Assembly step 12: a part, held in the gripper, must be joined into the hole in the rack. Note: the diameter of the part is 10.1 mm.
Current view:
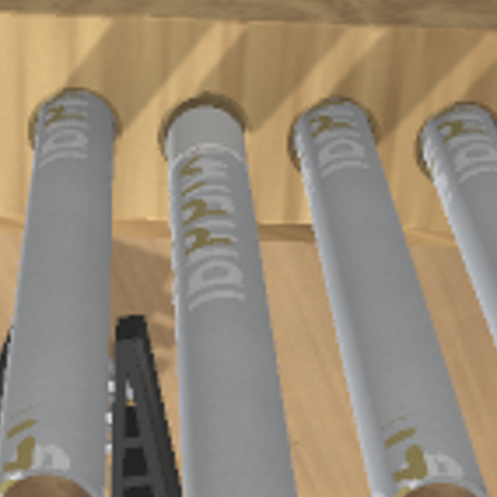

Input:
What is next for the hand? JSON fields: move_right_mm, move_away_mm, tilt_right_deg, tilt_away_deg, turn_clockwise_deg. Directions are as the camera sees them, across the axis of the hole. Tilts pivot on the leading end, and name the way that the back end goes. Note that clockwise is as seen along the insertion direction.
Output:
{"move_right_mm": 0.1, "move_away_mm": 0.2, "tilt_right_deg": 0, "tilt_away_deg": 0, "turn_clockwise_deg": 0}

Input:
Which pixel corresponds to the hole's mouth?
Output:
(205, 136)

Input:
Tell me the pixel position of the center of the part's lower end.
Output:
(204, 140)

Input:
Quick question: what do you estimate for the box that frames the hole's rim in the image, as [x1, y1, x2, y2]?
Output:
[164, 98, 245, 174]

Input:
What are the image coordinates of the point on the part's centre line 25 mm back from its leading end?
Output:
(212, 221)

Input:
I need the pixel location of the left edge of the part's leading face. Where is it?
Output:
(174, 143)

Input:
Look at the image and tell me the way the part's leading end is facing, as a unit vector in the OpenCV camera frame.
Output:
[-0.04, -0.53, 0.84]

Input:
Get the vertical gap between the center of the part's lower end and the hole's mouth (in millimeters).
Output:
2

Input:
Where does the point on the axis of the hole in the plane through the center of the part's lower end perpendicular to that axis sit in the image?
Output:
(205, 141)

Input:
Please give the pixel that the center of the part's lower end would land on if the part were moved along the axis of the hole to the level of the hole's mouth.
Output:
(204, 135)
